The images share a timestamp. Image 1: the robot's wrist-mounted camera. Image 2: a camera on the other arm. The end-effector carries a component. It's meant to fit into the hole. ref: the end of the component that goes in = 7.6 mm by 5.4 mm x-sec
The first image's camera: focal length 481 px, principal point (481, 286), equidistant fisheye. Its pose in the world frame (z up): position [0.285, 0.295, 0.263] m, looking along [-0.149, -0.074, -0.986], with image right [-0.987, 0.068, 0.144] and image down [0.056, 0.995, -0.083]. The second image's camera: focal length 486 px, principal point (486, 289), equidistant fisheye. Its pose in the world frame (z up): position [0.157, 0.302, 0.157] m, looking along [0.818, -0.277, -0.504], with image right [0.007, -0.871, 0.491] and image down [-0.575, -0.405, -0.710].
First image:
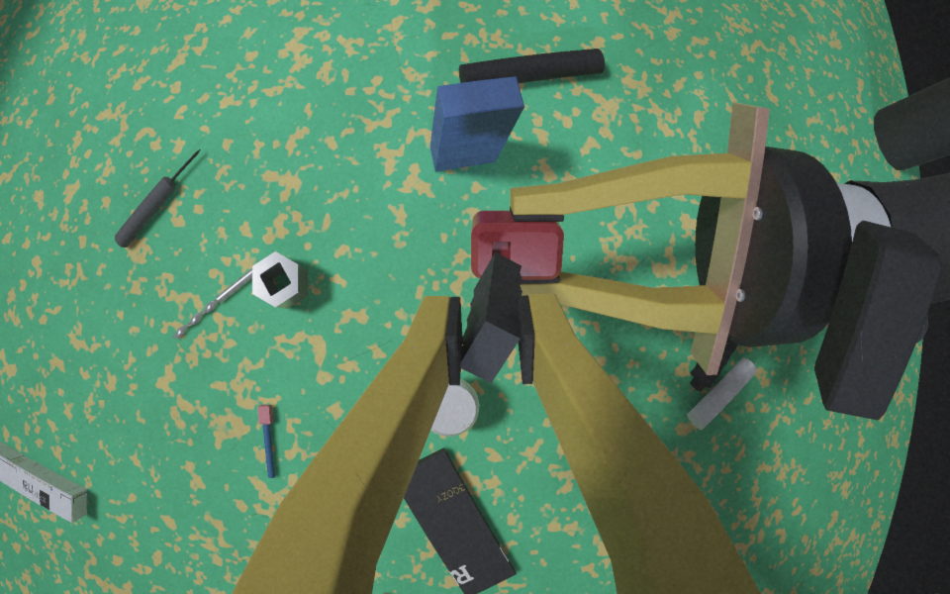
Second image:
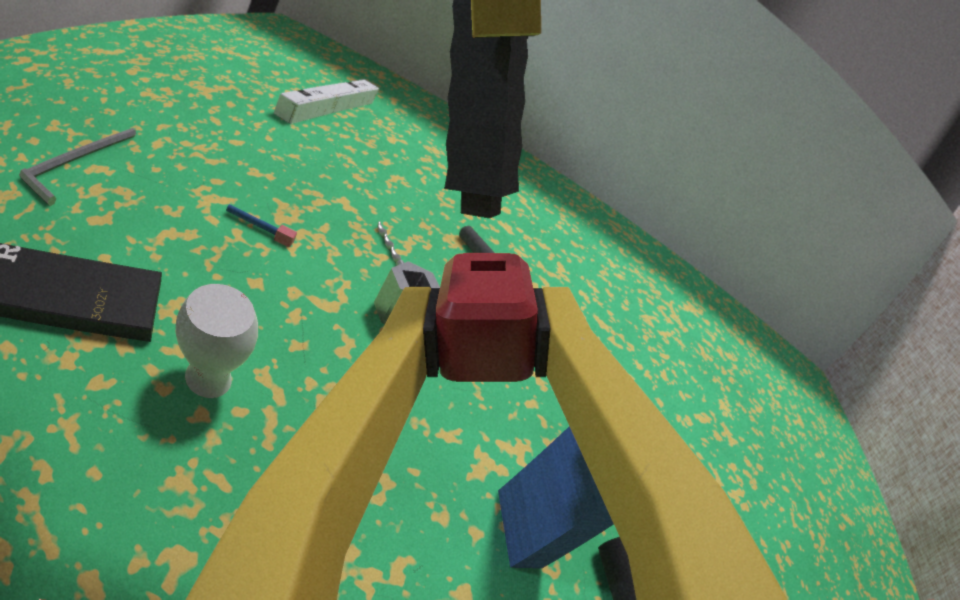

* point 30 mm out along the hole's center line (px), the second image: (488, 137)
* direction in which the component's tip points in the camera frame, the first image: [0.07, -0.37, 0.93]
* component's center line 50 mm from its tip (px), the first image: (489, 349)
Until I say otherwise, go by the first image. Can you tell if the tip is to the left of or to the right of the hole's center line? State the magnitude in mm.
left, 1.6 mm
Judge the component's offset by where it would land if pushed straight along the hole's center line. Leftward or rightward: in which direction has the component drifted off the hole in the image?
Leftward
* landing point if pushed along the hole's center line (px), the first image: (497, 258)
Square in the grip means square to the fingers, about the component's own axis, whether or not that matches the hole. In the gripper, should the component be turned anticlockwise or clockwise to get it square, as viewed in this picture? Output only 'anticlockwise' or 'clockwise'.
anticlockwise
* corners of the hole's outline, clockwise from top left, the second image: (470, 260), (505, 260), (506, 270), (470, 270)
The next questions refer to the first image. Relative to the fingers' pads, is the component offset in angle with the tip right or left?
right
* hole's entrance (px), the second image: (488, 265)
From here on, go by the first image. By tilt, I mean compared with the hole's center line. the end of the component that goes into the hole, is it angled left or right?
right
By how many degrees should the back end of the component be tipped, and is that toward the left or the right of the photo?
3°, toward the right.
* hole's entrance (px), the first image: (501, 253)
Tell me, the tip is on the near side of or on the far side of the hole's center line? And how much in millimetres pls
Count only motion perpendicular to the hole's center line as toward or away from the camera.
far side, 1.6 mm
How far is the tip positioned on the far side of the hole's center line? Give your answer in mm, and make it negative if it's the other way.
1.6
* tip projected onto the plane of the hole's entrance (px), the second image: (480, 263)
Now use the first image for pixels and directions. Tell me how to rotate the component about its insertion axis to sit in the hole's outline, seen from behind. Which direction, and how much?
Counterclockwise, 27 degrees
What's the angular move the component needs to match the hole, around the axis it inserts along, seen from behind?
27 degrees counterclockwise
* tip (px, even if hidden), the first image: (497, 272)
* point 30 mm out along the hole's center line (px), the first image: (504, 291)
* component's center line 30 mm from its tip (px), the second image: (487, 81)
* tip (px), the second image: (480, 214)
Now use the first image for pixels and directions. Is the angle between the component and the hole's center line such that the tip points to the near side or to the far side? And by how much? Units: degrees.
far side, 3 degrees
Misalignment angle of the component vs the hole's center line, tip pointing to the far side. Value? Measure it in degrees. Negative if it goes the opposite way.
3
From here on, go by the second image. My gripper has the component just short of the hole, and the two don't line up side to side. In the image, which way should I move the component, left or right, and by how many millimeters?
Right, 1.7 mm
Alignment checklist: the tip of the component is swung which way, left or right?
left
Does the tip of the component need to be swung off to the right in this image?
Yes.
